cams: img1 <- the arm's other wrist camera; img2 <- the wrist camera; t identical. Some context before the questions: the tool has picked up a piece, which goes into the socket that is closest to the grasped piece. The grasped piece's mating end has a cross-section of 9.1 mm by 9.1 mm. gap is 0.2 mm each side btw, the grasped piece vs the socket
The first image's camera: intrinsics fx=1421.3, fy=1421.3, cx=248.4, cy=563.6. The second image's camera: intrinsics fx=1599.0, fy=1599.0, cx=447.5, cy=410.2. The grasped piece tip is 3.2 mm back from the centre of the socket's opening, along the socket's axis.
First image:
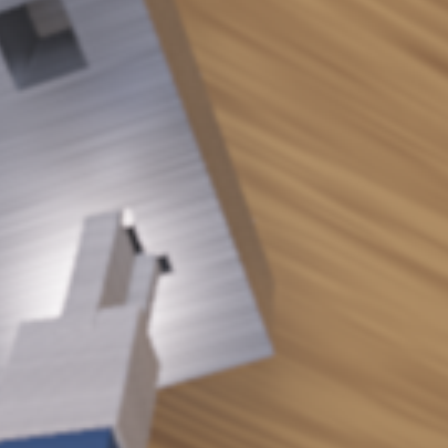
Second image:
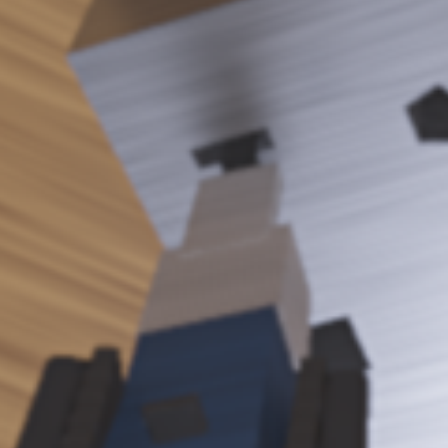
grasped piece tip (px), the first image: (114, 243)
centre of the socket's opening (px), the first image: (124, 249)
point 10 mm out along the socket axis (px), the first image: (117, 288)
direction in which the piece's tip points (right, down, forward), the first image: [0.07, -0.74, 0.67]
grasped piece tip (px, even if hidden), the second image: (250, 206)
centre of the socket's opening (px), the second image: (244, 173)
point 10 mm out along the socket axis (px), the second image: (233, 220)
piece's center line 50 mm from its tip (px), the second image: (208, 425)
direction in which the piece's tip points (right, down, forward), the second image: [-0.04, -0.48, 0.87]
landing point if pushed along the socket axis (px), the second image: (253, 191)
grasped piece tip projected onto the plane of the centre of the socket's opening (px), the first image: (116, 231)
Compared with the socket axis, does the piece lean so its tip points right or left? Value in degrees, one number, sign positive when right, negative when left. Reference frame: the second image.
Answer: -0.5
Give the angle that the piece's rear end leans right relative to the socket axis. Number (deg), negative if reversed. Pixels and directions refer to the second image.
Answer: 0.5
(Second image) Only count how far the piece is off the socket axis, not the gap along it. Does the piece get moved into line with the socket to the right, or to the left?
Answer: left
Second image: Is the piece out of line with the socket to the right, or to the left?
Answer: right
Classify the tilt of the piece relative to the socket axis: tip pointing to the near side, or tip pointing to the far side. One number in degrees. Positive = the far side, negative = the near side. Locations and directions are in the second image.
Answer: 9.8
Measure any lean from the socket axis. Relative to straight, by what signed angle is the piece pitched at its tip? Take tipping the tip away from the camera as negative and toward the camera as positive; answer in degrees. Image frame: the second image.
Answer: -9.8°
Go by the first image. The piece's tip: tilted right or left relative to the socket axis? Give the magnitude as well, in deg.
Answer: right, 0.8°
